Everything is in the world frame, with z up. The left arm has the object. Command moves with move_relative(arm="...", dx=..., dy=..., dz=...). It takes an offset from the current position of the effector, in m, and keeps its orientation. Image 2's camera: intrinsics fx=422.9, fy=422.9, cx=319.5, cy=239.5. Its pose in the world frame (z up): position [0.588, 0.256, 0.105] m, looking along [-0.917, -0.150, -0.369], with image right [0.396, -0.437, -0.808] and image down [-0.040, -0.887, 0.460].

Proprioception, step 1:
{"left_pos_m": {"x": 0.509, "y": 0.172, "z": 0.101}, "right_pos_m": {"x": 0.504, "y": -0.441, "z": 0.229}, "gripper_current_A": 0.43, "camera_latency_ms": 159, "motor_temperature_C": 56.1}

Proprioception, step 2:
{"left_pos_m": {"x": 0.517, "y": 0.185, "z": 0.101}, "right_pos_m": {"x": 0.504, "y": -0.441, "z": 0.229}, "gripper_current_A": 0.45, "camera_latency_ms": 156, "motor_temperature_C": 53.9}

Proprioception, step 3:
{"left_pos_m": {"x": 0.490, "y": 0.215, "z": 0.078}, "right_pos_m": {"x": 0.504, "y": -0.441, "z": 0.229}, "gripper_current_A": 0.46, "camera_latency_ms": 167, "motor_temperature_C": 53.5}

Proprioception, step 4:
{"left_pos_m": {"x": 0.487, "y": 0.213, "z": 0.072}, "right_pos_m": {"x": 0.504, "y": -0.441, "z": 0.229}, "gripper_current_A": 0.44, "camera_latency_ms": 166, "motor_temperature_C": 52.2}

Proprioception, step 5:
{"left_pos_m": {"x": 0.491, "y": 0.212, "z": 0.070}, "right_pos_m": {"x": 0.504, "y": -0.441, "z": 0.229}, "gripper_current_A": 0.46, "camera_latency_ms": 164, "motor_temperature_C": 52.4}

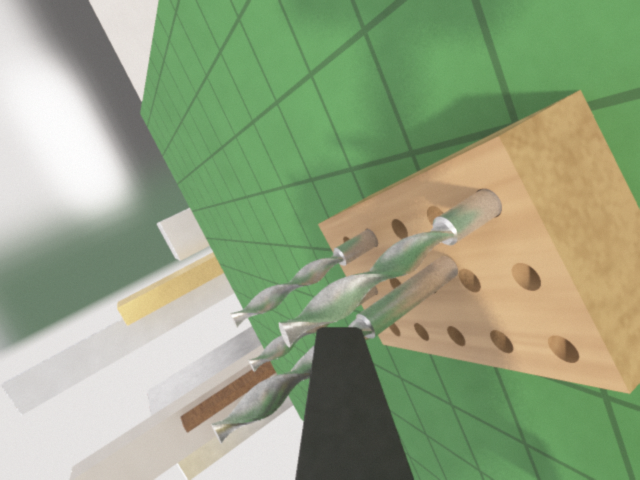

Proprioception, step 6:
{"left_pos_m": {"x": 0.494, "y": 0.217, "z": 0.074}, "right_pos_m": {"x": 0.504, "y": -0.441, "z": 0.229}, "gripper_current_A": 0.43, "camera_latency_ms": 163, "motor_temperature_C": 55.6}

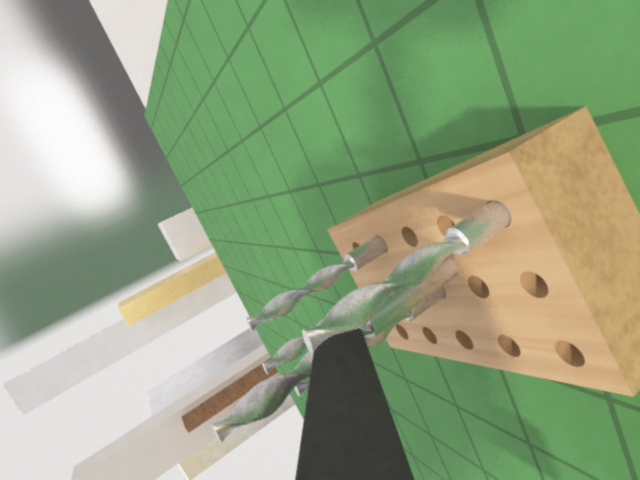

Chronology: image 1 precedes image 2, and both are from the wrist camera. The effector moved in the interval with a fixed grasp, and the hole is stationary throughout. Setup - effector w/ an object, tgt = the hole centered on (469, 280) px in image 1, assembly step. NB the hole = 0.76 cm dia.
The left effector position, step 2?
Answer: {"x": 0.517, "y": 0.185, "z": 0.101}
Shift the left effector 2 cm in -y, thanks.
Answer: move_relative(arm="left", dx=0.000, dy=-0.020, dz=0.000)
